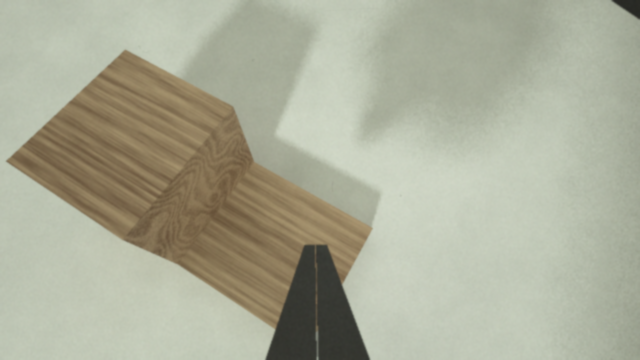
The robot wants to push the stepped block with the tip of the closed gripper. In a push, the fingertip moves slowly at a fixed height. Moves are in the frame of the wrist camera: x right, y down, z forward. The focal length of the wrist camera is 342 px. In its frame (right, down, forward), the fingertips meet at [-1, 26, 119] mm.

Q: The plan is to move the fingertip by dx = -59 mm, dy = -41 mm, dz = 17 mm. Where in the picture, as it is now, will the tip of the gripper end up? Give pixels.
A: [168, 141]

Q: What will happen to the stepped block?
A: It slides, and turns counterclockwise by about 10° (seen from above).

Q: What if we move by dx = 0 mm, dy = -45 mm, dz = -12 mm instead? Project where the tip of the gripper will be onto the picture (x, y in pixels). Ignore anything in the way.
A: [314, 117]

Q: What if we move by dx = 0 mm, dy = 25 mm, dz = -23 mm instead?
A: [314, 357]
